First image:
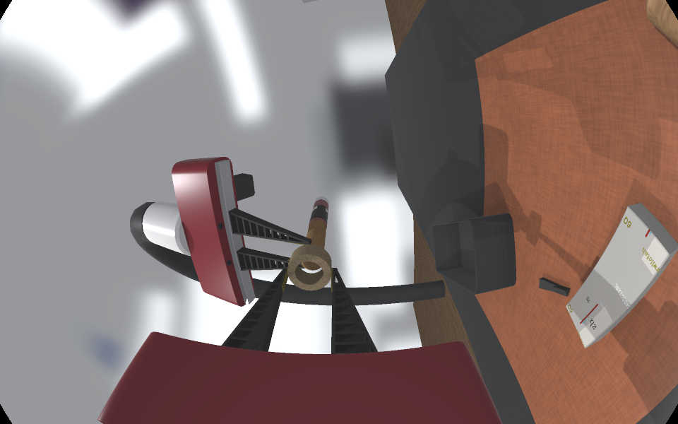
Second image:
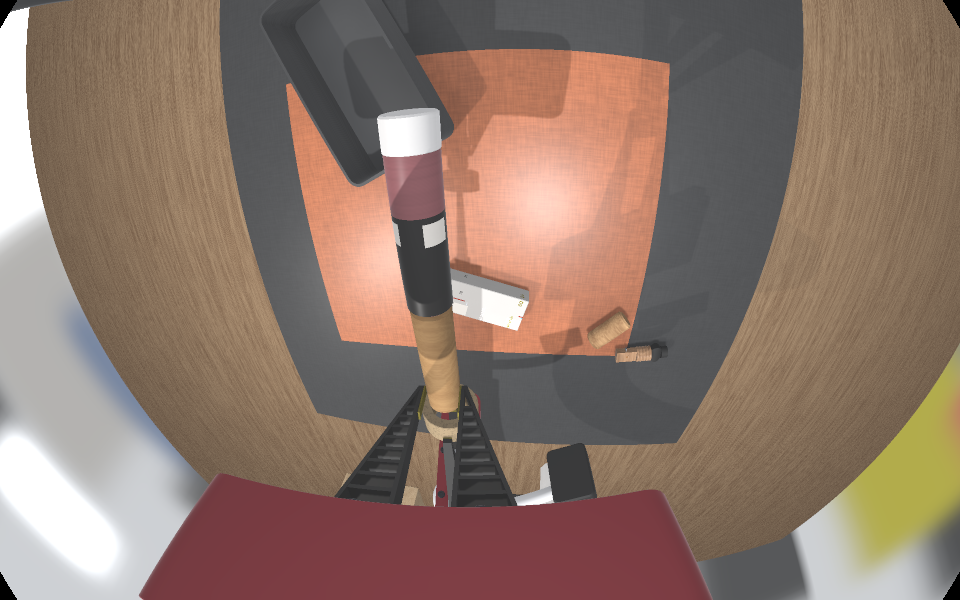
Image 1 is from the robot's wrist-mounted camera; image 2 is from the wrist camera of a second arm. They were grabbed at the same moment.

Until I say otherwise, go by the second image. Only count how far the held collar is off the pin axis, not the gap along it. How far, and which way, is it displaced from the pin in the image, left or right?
1.6 mm right

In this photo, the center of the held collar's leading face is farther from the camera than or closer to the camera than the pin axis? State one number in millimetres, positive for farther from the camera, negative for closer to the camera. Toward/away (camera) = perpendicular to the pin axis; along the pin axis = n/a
-0.5
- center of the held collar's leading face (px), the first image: (311, 262)
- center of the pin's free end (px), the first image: (311, 262)
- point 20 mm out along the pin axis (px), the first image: (308, 280)
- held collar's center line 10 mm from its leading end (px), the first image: (309, 270)
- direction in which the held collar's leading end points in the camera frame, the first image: [-0.01, -0.35, 0.94]
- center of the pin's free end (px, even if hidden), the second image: (445, 401)
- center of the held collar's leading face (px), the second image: (449, 404)
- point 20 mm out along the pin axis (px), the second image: (449, 423)
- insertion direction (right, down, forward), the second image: [-0.02, -0.79, -0.62]
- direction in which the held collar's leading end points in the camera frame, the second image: [-0.02, -0.79, -0.62]
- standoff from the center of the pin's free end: 2.0 mm
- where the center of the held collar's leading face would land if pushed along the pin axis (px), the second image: (449, 402)
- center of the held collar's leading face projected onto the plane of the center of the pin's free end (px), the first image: (311, 260)
